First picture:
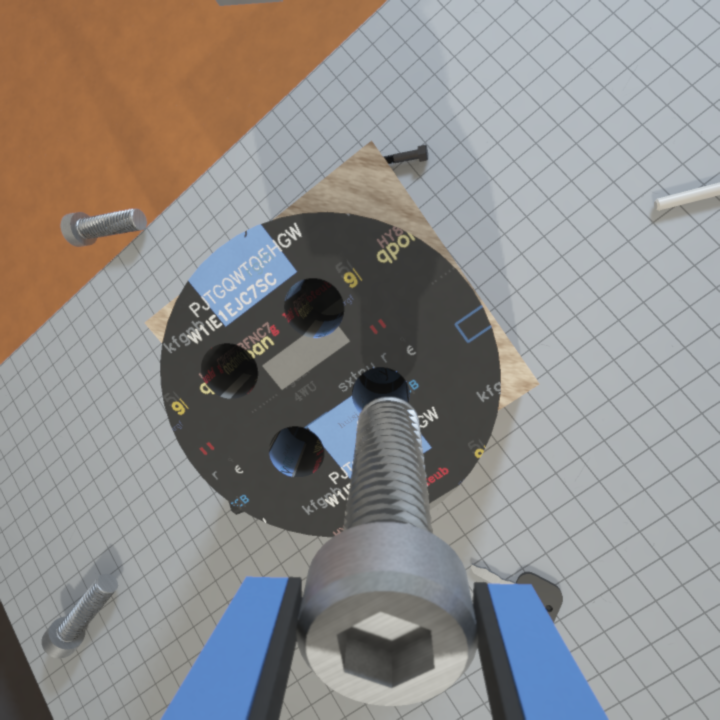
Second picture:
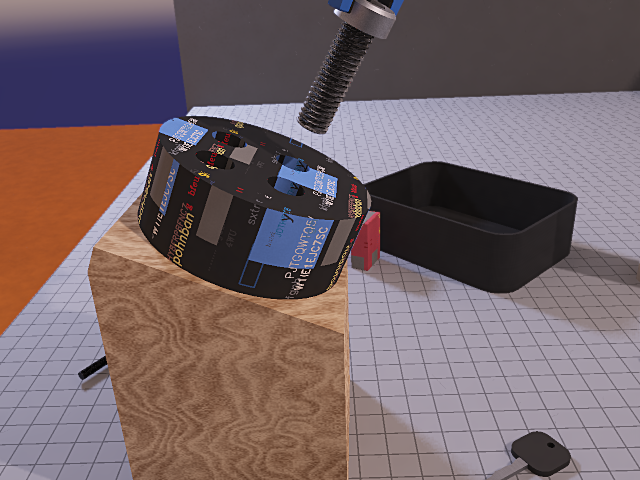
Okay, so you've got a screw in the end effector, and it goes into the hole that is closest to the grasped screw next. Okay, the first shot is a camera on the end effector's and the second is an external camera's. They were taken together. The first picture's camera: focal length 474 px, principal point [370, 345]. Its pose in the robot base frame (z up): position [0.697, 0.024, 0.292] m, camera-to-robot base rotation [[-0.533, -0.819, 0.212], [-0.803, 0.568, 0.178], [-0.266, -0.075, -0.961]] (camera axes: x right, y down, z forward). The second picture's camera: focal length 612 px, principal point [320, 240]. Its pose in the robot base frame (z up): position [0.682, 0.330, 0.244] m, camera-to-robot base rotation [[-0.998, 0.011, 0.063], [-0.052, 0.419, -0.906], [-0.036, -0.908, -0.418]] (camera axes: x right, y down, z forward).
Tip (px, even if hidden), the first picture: [388, 423]
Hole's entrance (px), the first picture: [380, 394]
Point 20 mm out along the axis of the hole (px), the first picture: [379, 422]
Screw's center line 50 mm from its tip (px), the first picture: [387, 588]
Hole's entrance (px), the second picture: [293, 163]
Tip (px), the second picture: [311, 126]
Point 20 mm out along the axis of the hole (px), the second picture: [307, 124]
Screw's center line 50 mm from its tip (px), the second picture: [360, 24]
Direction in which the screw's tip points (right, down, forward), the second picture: [-0.43, 0.78, 0.46]
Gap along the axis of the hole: 1.9 cm
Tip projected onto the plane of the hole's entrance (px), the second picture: [297, 163]
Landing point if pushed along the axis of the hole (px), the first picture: [388, 396]
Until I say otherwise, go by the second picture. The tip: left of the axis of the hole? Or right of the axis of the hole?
Right
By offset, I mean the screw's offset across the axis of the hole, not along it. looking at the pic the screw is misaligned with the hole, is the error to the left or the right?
to the right
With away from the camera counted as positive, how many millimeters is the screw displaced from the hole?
2 mm
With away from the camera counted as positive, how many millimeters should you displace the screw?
-2 mm
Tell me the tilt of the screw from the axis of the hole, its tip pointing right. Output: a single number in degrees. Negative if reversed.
-5
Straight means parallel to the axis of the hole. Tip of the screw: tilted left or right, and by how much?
Left by 5°
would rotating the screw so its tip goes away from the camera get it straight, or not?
no
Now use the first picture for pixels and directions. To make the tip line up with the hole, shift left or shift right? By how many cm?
Left, 0.2 cm
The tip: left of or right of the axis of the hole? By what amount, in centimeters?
Right, 0.2 cm
